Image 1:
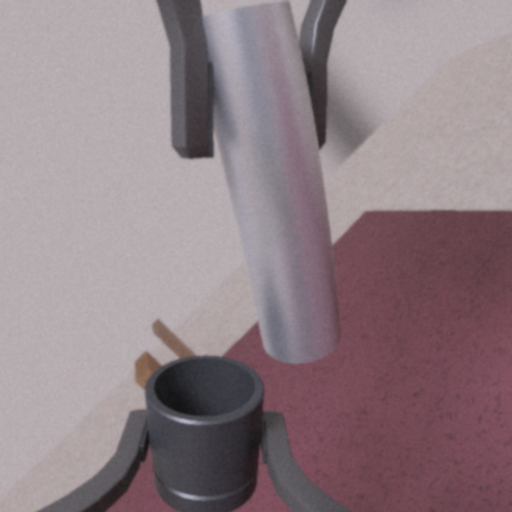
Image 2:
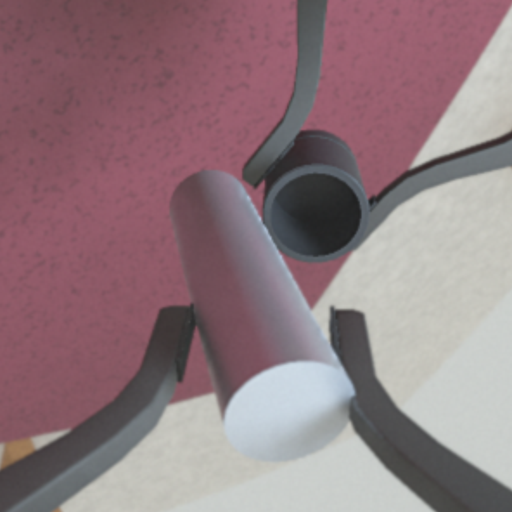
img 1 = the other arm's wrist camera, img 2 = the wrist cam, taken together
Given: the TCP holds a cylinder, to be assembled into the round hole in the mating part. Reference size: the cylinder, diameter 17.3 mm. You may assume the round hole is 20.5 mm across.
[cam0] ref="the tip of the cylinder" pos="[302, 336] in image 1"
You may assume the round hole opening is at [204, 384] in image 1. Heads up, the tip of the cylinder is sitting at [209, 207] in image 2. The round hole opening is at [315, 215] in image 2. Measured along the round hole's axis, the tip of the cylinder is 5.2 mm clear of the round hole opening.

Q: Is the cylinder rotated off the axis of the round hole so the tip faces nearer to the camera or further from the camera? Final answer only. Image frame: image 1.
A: further

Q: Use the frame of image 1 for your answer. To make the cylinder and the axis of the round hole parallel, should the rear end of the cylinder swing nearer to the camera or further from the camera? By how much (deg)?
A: 10° further

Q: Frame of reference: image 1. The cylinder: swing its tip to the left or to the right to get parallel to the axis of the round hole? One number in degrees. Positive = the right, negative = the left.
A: -12

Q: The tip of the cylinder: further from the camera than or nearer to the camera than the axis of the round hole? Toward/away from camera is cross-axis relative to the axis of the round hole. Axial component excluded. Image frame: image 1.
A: further
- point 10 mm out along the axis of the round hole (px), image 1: [203, 341]
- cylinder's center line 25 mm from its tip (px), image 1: [285, 234]
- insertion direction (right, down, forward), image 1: [0.01, 0.93, 0.38]
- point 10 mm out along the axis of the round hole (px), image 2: [317, 235]
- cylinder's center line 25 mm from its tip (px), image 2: [230, 263]
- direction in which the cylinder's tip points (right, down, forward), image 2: [-0.25, -0.29, 0.92]
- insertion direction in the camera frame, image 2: [0.01, -0.29, 0.96]
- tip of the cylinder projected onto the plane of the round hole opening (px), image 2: [211, 198]
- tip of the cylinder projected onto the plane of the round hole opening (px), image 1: [299, 357]
